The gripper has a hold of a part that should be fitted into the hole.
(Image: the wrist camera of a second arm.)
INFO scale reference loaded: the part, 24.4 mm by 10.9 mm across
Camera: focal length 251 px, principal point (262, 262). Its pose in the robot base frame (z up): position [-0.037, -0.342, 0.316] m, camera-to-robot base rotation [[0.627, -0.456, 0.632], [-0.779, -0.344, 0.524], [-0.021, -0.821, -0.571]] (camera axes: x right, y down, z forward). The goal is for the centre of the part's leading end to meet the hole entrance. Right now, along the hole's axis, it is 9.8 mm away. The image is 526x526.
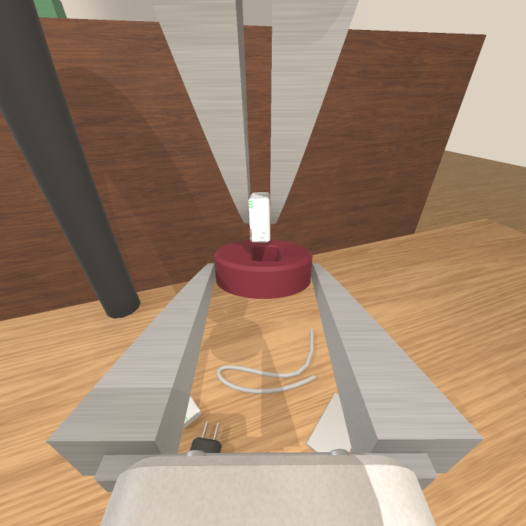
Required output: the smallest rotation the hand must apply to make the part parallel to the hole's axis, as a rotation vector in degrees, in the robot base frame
[-1, 4, 0]
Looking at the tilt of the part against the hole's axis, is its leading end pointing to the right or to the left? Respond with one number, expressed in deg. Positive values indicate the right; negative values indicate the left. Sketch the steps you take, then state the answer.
Leading end at (261, 236)
20 mm back along its center line: (259, 201)
If it were straight, that would be at (261, 201)
The difference has a component of 1.1 px to the left
At about 1.78 px/mm, that's 1.1 / 1.78 = 0.6 mm
Its back end leans asin(0.6 / 20) = 2° that way, so its leading end points to the right
Final answer: 2
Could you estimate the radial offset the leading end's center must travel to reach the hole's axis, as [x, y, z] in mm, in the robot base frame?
[1.6, -2.7, 0.0]
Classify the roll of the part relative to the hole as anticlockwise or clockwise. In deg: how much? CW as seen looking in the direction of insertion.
2° clockwise
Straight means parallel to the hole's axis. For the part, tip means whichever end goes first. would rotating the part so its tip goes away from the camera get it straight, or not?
no
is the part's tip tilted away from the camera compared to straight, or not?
yes
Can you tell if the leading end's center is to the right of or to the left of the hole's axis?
left
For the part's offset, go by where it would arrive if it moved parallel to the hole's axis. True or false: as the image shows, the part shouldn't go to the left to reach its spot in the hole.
True
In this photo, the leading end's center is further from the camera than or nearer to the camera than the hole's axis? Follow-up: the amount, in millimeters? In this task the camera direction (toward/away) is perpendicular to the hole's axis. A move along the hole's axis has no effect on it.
0.5 mm further
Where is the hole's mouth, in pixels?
(266, 252)
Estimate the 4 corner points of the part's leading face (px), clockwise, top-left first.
(254, 231), (268, 230), (268, 242), (252, 242)
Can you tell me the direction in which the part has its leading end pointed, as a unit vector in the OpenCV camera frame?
[0.03, 0.92, 0.40]
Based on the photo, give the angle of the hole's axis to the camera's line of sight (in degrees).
73
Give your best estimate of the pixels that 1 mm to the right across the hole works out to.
1.7
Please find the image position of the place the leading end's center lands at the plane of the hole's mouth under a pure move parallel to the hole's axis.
(261, 252)
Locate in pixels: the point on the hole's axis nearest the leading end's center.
(266, 236)
